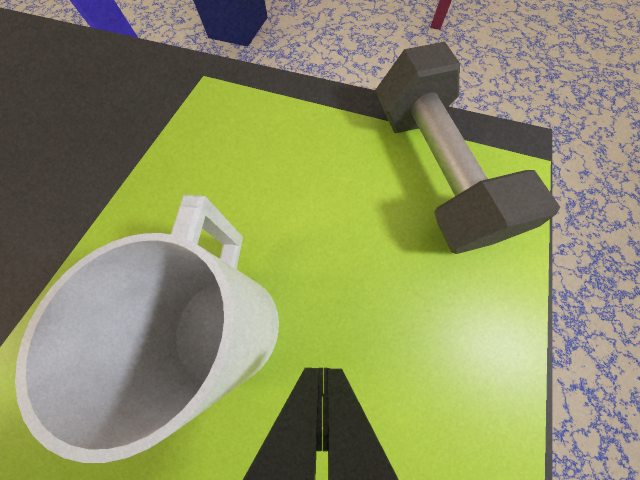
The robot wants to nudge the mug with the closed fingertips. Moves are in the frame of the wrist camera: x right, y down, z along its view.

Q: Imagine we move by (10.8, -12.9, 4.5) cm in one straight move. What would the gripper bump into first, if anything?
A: Nothing

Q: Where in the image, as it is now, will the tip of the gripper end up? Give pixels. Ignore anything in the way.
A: (484, 141)

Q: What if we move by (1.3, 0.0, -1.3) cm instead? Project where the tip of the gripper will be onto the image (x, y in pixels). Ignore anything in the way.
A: (354, 392)

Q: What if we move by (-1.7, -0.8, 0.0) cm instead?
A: (286, 358)

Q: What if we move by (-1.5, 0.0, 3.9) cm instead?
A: (298, 339)

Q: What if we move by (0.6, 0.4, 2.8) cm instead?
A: (332, 353)
